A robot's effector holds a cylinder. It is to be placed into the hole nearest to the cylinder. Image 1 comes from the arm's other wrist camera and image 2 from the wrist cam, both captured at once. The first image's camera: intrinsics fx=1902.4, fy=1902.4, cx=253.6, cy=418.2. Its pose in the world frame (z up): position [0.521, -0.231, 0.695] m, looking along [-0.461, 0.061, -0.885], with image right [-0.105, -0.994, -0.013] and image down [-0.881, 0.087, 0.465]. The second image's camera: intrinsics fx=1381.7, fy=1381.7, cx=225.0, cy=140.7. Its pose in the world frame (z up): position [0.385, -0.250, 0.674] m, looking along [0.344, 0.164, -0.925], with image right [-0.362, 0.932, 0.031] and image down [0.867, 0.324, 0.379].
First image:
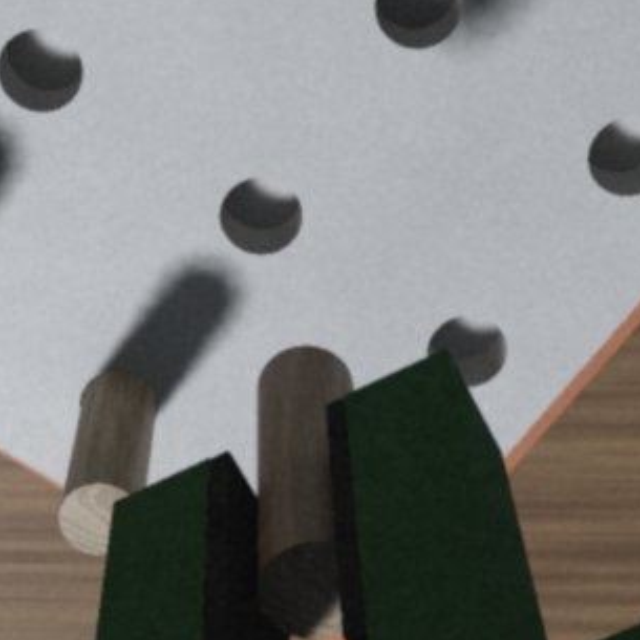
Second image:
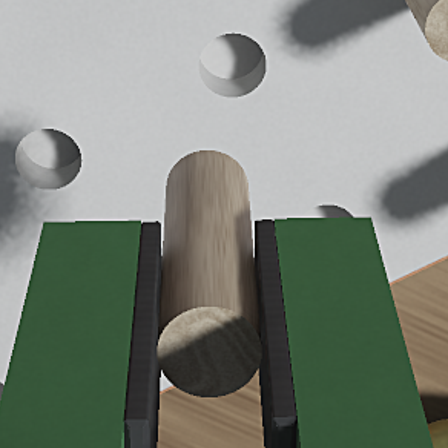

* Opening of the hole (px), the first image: (261, 216)
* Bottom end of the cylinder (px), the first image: (305, 389)
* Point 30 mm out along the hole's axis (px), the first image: (258, 327)
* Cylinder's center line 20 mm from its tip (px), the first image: (311, 496)
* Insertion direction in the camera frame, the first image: [0.01, -0.46, 0.89]
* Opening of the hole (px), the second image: (232, 65)
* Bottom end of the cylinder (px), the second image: (207, 188)
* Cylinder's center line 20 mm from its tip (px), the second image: (208, 273)
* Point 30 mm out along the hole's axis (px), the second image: (241, 148)
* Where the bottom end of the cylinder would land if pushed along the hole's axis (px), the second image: (201, 55)
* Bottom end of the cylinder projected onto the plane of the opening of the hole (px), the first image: (301, 211)
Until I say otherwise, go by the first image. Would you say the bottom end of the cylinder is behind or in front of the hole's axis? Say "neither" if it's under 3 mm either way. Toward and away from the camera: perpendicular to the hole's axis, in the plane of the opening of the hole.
neither
